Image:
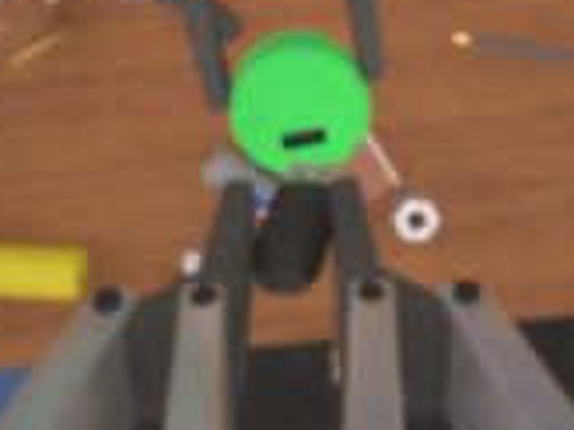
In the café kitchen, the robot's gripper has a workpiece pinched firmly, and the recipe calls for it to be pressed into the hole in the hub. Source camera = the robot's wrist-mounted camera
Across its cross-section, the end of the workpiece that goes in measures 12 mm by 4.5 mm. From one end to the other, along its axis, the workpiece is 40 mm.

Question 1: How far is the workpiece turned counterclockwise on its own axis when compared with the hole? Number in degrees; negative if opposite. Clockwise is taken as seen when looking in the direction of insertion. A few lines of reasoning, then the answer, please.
Across its tip, its midline runs from [289, 168] to [339, 171]
Matched to the hole, that would run from [290, 171] to [339, 168]
So it's rolled about 9° clockwise
So: -9

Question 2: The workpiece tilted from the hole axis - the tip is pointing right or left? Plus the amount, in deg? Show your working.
Tip at [314, 169]
30 mm back along its center line: [290, 248]
If it were straight, that would be at [326, 244]
The difference has a component of 35.8 px left
At about 4.96 px/mm, that's 35.8 / 4.96 = 7.2 mm
Its rear end leans asin(7.2 / 30) = 14° that way, so its tip points right
So: right, 14°

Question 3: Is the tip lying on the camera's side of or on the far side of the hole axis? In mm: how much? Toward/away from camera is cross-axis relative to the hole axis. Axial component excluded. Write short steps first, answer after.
Tip at [314, 169], hole at [303, 138]
Gap along the axis ≈ 30.9 mm
Pushed straight in, it lands at [305, 114]
Its miss has a component of 23.9 px towards the camera
Scale that way ≈ 3.21 px/mm
Offset = 23.9 / 3.21 = 7.4 mm
So: camera's side, 7.4 mm

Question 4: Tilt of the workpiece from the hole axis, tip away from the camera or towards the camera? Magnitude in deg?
0°

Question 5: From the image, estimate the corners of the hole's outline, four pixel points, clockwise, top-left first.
[279, 134], [324, 126], [327, 142], [283, 151]

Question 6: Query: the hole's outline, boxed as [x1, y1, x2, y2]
[279, 126, 327, 151]

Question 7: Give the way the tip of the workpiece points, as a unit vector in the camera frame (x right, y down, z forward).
[0.16, -0.39, 0.90]
